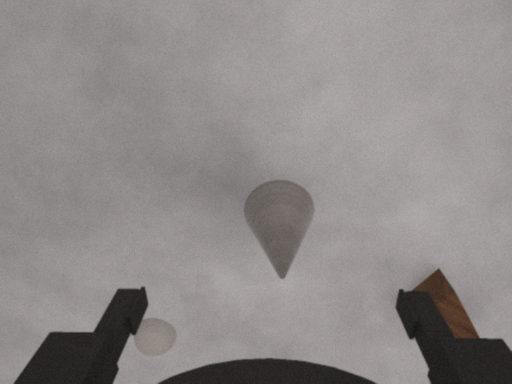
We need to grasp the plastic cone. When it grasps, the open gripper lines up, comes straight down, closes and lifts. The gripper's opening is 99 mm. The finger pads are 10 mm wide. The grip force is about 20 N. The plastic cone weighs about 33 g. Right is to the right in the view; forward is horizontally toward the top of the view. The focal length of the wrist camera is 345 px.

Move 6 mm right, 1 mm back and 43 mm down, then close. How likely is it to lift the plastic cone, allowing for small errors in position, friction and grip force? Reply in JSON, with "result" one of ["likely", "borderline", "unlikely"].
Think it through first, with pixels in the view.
Open fingertips: (185, 237) and (379, 238)
Their height above the table: 46 mm
Way in: clear.
The fingers overlap it by 5 mm from their tips.
They meet a corner or a slope.
That's too steep for friction to hold.
Answer: {"result": "unlikely"}
